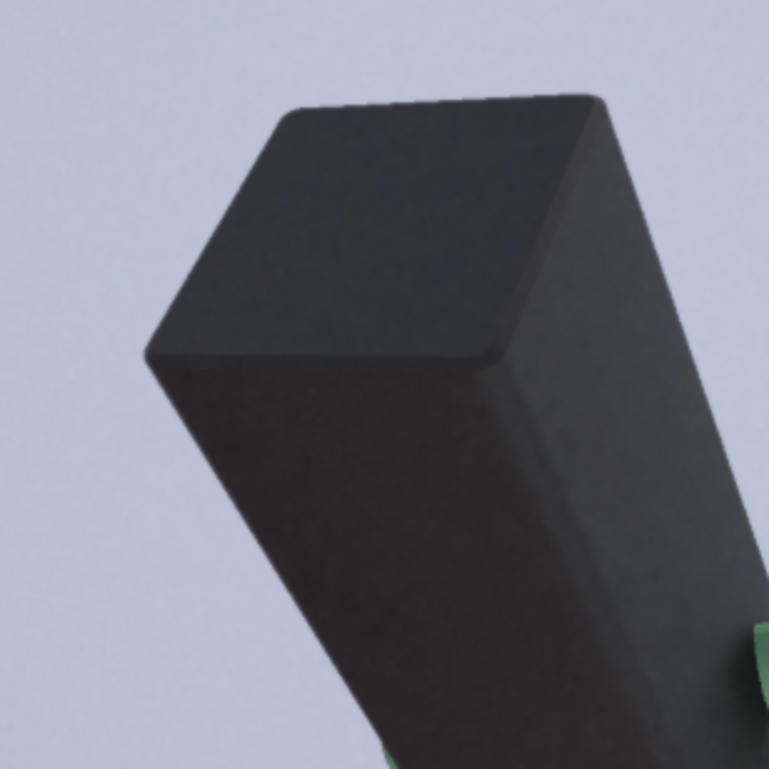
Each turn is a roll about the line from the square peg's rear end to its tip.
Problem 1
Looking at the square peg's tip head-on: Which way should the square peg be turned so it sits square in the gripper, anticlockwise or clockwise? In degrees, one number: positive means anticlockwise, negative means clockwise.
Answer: 17
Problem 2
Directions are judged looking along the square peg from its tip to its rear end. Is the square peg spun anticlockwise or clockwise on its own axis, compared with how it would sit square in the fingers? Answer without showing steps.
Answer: clockwise
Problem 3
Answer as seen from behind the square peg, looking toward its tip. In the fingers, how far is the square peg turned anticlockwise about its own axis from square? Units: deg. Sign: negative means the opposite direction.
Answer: 17
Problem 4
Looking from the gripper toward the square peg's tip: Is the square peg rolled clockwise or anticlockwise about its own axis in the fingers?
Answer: anticlockwise
